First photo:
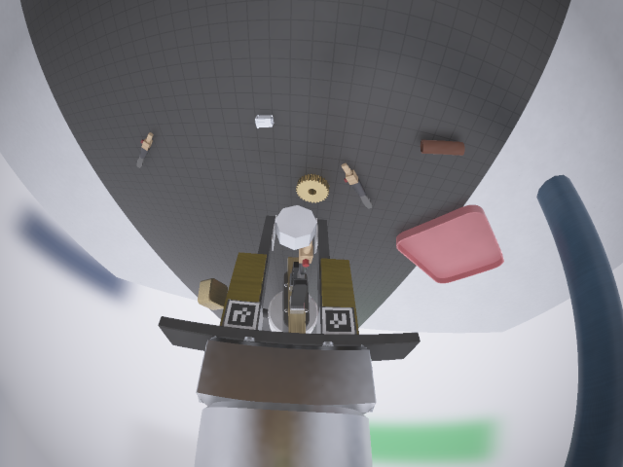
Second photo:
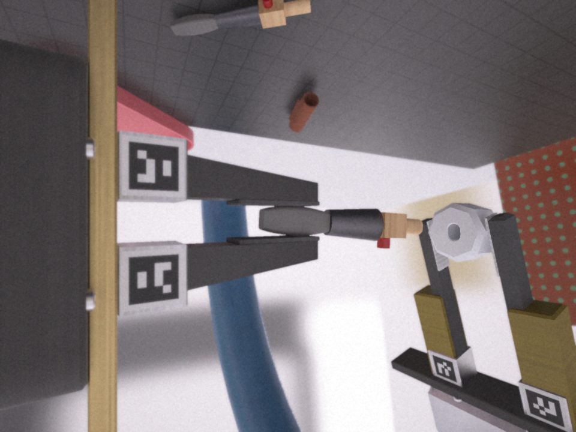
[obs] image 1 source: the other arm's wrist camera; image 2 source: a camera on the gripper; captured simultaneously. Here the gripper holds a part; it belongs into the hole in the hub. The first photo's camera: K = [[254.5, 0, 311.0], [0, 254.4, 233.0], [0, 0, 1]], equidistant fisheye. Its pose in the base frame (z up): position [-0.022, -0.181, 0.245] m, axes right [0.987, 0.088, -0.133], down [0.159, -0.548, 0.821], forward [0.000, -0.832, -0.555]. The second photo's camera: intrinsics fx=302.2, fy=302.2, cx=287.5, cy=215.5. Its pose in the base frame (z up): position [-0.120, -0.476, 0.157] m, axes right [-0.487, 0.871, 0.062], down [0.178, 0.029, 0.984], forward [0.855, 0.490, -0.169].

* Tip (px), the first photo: [308, 240]
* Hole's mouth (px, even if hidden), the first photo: [294, 234]
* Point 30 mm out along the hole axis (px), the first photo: [293, 255]
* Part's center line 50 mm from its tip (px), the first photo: [302, 267]
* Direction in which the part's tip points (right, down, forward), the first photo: [0.12, -0.53, -0.84]
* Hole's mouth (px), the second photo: [453, 232]
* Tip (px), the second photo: [417, 226]
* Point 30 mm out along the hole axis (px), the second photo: [411, 234]
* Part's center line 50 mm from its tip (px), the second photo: [340, 223]
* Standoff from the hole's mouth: 10.5 mm
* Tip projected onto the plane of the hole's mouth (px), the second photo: [431, 226]
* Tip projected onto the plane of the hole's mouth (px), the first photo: [309, 232]
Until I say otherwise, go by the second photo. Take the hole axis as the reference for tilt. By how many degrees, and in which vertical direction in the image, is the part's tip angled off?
2.8° down
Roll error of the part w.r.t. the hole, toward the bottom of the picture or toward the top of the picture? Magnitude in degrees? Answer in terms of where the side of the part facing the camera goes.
Down, 4.0°
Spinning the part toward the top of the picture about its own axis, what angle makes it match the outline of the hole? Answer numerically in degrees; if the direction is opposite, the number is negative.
4.0
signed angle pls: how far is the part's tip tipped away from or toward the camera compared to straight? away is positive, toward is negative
+1.8°
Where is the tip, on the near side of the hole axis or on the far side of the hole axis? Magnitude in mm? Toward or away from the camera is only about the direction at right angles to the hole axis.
Far side, 11.3 mm
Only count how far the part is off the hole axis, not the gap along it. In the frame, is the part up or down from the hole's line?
It's up from the line in the frame.
